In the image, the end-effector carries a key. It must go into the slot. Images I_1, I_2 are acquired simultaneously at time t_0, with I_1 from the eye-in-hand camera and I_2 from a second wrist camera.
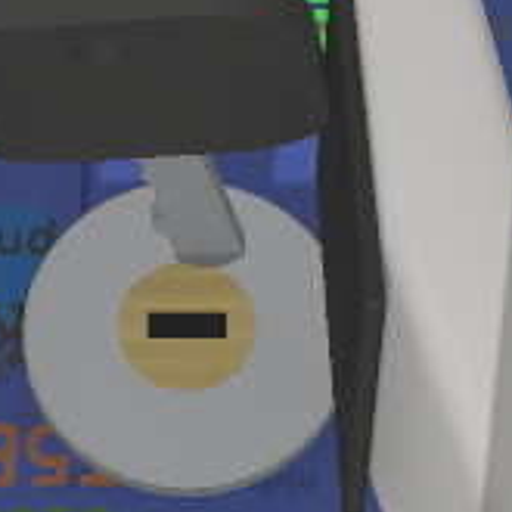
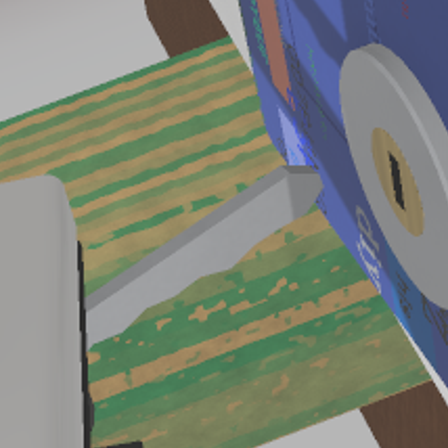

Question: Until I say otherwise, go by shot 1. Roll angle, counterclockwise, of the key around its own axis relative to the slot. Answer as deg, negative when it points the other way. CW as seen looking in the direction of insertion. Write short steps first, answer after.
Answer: Across its tip, its midline runs from (200, 256) to (222, 255)
Matched to the slot, that would run from (200, 256) to (222, 255)
So it's rolled about 0°
Final answer: 0
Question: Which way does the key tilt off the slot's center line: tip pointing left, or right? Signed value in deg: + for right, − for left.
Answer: +8
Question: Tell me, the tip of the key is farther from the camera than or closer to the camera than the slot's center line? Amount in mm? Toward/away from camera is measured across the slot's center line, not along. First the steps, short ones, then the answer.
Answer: Shot 1: tip at (211, 255), slot at (187, 325)
Shot 2: tip at (316, 176), slot at (397, 181)
Let g be the gap along the axis, d the offset away from shot 1's camera, and s the offset to the right in shot 1
s ≈ 2.2 mm
In shot 1 it looks 6.1 mm out along the axis: 0.41 g + 0.91 d - 0.01 s = 6.1
In shot 2 it looks 7.8 mm out along the axis: 0.96 g + 0.2 d - 0.18 s = 7.8
Solving: g = 7.9 mm, d = 3.2 mm
Final answer: farther, 3.2 mm
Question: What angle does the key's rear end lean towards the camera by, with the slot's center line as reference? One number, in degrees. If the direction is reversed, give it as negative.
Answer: +11
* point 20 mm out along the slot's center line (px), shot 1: (186, 224)
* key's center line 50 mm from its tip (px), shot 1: (116, 65)
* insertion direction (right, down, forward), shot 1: [0.02, 0.60, 0.80]
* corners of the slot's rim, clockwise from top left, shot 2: (388, 149), (398, 162), (405, 213), (395, 200)
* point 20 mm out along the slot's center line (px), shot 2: (226, 246)
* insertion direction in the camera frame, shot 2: [0.94, -0.35, 0.03]
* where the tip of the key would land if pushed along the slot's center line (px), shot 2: (382, 150)
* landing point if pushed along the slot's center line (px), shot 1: (210, 293)
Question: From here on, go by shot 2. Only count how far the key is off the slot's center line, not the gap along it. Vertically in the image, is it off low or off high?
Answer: High
